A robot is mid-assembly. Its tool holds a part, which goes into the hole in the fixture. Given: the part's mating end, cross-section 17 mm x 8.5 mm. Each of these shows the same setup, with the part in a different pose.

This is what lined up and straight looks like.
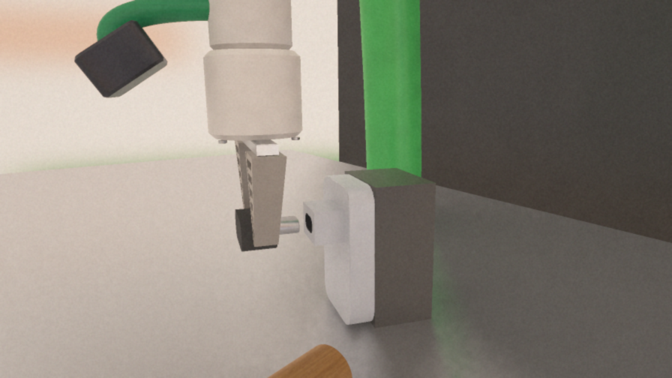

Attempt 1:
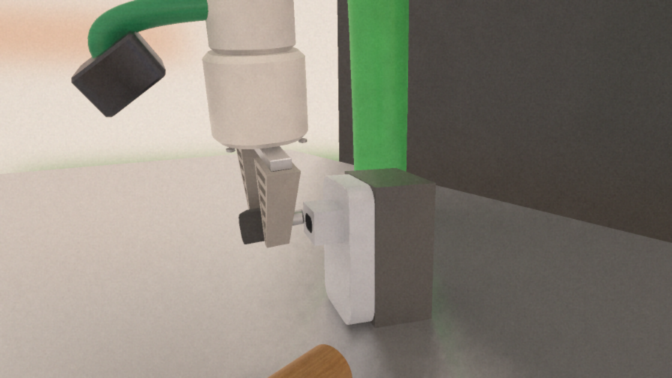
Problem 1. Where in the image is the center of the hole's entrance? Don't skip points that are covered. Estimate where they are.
(308, 222)

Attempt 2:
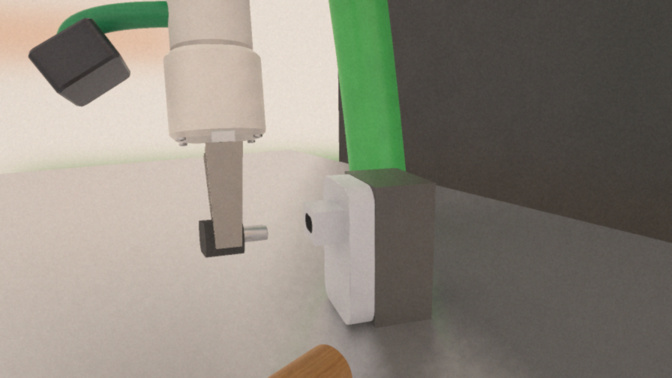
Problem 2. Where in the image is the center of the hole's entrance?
(308, 222)

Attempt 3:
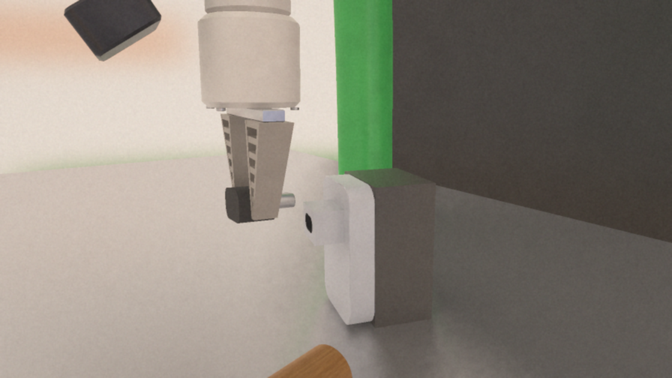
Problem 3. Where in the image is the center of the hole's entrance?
(308, 222)

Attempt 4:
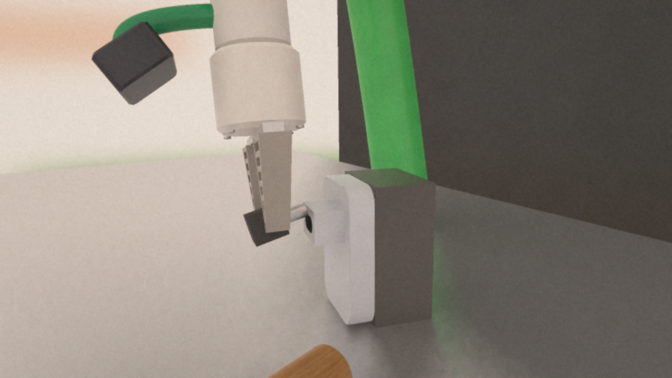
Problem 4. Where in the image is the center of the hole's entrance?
(308, 222)

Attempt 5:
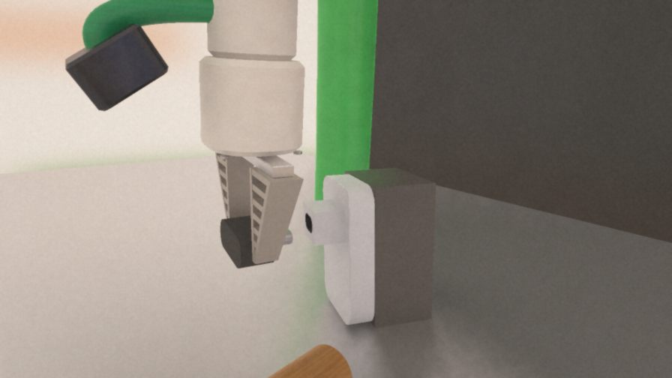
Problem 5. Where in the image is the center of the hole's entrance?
(308, 222)

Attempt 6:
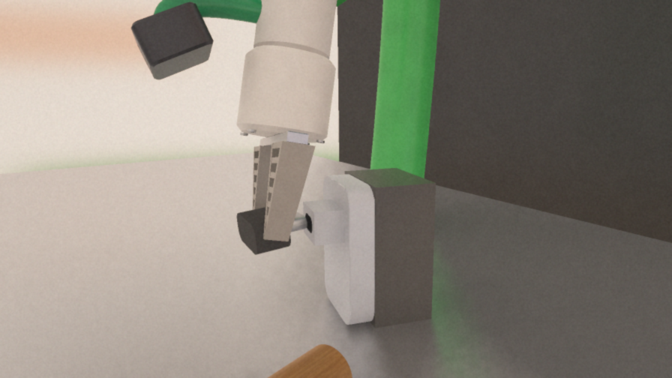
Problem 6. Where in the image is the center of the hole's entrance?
(308, 222)

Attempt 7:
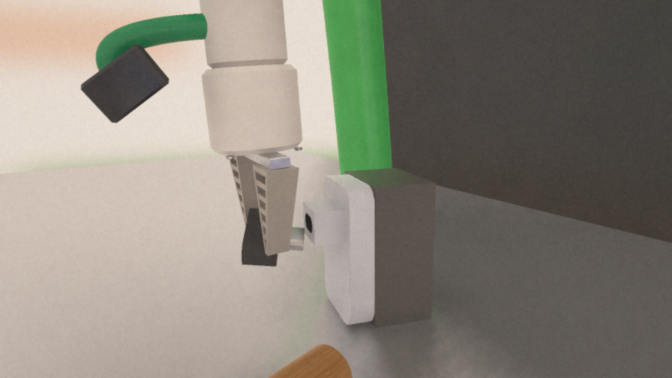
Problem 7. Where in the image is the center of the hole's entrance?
(308, 222)
